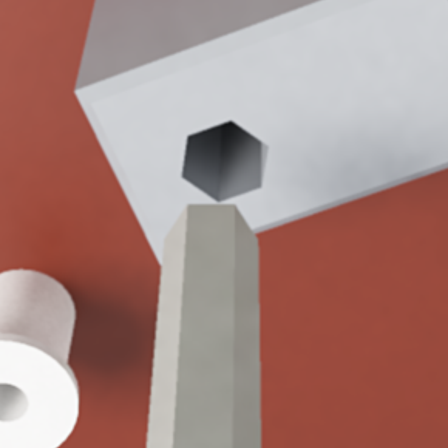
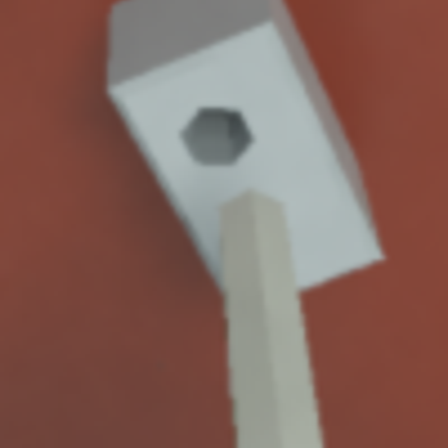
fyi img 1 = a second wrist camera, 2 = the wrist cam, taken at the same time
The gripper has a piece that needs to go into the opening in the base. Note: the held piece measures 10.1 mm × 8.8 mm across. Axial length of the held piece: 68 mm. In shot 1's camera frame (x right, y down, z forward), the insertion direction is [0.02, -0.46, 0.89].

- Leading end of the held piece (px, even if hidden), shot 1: (211,236)
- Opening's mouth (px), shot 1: (224,161)
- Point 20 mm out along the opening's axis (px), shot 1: (221,246)
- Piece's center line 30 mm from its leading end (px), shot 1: (205,404)
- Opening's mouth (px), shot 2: (217,137)
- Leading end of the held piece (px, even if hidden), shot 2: (251,217)
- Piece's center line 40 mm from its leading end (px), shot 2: (275,422)
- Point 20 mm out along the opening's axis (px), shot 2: (224,210)
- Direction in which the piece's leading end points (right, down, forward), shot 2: [-0.11, -0.54, 0.84]
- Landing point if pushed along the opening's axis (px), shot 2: (239,130)
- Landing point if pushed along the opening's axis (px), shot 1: (216,136)

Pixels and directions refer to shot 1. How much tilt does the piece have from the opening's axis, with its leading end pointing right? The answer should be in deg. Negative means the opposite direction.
0

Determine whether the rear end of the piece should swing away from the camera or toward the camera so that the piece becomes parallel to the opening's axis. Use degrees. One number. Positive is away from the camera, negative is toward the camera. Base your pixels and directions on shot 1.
0

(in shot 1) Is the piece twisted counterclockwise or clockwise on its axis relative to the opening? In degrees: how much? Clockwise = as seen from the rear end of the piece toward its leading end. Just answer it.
Clockwise, 23 degrees

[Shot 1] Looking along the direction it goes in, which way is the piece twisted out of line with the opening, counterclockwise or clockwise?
It's twisted 23° clockwise out of line.

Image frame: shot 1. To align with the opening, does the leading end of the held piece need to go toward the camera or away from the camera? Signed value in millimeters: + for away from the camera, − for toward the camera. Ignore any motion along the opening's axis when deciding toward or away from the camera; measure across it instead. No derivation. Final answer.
3.4

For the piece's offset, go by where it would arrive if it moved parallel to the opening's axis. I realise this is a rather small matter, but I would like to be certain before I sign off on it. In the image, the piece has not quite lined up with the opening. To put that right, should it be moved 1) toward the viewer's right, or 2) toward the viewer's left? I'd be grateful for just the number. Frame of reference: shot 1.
1
